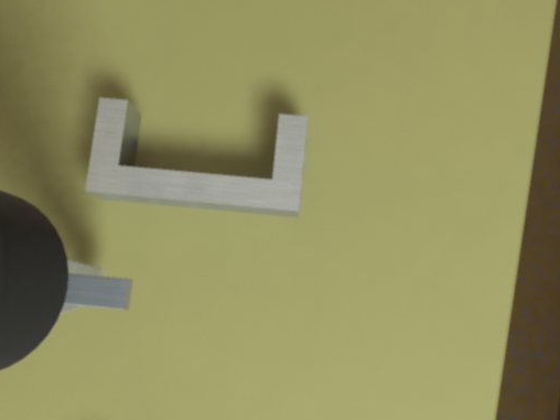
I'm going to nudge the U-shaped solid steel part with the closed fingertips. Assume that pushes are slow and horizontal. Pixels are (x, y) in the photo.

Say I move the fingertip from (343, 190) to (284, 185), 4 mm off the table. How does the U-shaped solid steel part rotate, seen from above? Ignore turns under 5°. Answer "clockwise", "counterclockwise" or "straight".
straight
